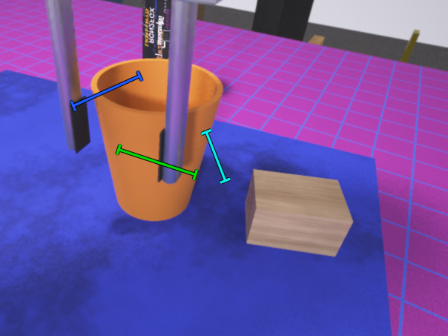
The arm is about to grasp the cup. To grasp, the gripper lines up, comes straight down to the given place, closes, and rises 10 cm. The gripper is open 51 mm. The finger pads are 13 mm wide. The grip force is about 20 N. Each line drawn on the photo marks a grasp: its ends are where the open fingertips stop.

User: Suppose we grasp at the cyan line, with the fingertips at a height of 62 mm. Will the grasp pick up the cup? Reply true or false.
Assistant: false
